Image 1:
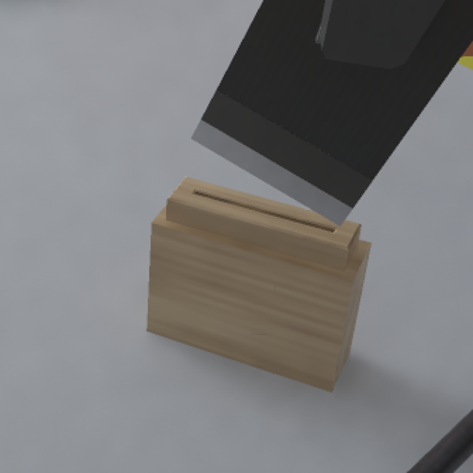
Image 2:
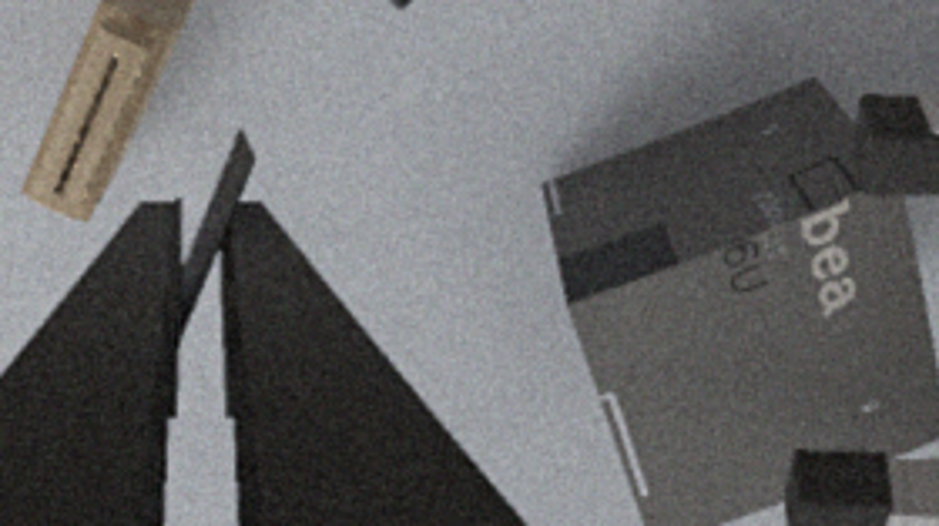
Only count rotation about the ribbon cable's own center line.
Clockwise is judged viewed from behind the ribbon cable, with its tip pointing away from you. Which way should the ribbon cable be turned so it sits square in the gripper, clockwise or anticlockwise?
Anticlockwise
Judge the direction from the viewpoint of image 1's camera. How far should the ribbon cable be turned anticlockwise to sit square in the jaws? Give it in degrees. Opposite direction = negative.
22
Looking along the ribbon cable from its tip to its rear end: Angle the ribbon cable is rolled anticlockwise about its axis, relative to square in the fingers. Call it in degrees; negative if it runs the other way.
22
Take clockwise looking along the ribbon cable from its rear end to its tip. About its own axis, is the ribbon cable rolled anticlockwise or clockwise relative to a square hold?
Clockwise
